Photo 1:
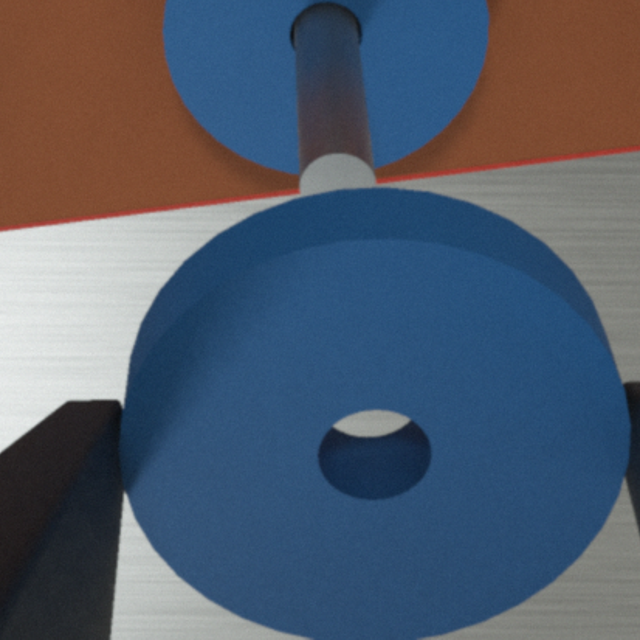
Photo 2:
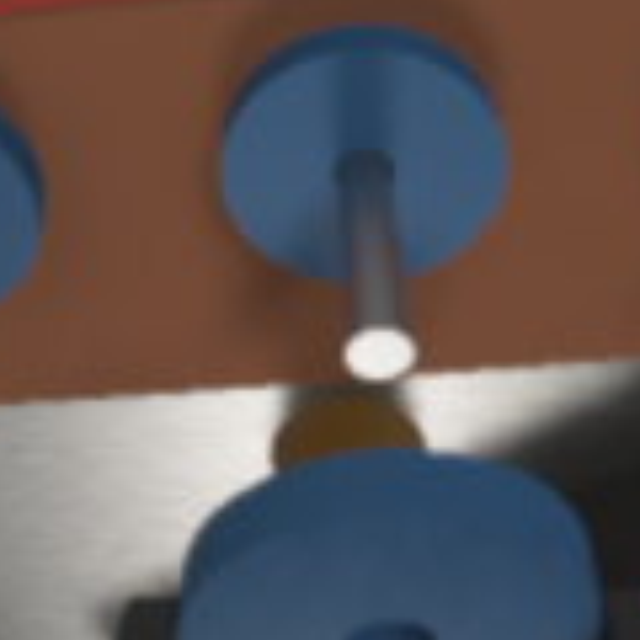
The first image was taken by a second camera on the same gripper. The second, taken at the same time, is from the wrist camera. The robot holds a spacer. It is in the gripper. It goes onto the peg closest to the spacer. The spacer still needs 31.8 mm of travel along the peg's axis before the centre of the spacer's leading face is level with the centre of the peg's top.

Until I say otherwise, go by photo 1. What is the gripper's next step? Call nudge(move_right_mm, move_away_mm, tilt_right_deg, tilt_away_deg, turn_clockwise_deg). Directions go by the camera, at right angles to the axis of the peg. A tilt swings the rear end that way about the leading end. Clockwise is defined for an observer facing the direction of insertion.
nudge(-1.2, -0.5, 0, 0, 0)
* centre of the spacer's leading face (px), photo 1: (369, 394)
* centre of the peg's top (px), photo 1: (337, 186)
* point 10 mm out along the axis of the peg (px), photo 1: (342, 242)
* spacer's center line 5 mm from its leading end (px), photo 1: (372, 434)
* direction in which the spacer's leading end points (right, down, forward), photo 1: [-0.01, -0.43, 0.90]
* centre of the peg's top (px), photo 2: (380, 354)
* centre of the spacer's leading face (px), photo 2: (385, 581)
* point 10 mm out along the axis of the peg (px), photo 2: (385, 418)
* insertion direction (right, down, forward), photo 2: [0.00, -0.66, 0.75]
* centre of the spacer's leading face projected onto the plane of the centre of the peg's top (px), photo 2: (369, 351)
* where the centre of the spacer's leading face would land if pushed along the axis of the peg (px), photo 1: (350, 190)
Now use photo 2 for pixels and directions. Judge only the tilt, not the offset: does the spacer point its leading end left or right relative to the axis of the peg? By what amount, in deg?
0°
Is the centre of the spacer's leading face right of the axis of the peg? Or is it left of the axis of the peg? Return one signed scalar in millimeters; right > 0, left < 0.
-1
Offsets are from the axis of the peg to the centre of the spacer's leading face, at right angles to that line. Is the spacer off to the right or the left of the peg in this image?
The left
